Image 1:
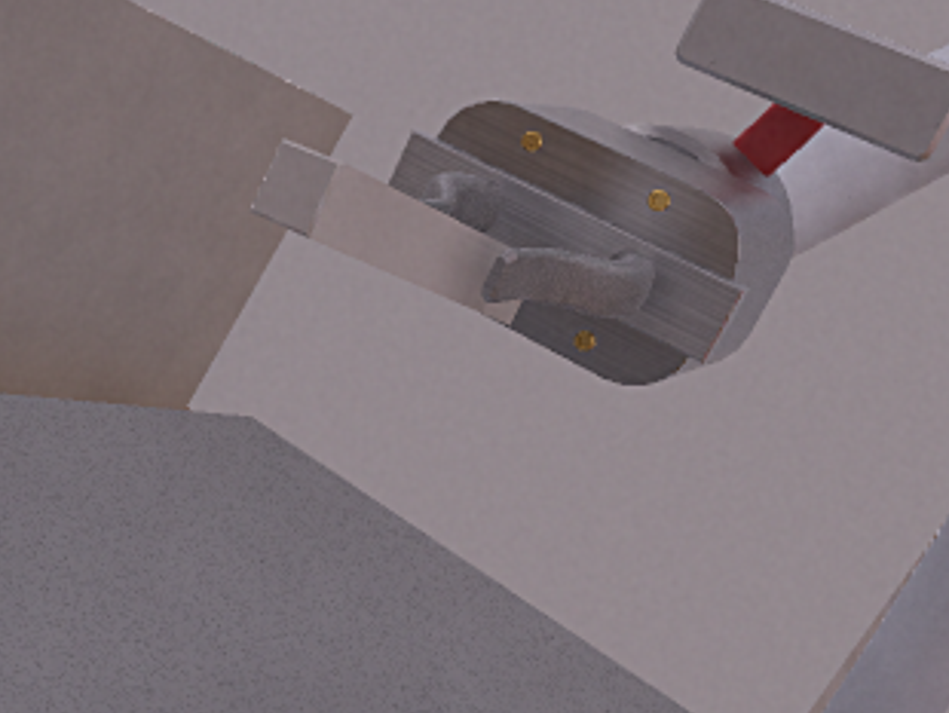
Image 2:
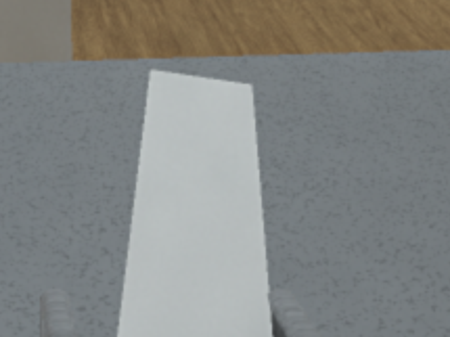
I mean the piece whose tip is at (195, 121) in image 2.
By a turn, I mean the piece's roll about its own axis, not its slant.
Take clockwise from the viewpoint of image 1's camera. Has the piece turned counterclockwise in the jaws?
yes
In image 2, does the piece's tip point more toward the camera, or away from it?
away
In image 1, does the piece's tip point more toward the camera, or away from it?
toward
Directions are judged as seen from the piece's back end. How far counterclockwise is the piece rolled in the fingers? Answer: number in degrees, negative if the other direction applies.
-4
